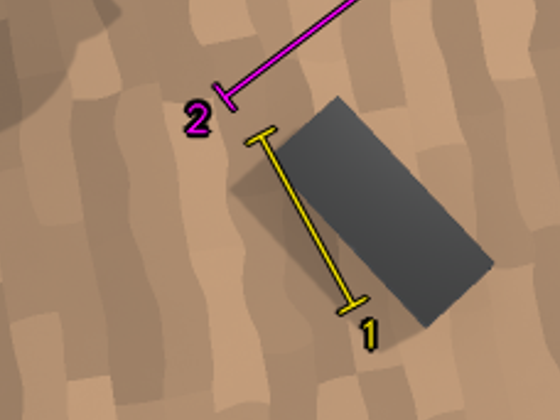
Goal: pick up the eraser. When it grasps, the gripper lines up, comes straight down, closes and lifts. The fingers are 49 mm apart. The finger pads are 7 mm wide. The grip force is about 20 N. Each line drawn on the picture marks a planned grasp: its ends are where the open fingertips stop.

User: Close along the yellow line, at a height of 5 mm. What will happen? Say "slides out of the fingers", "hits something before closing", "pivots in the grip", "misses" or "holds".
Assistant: slides out of the fingers
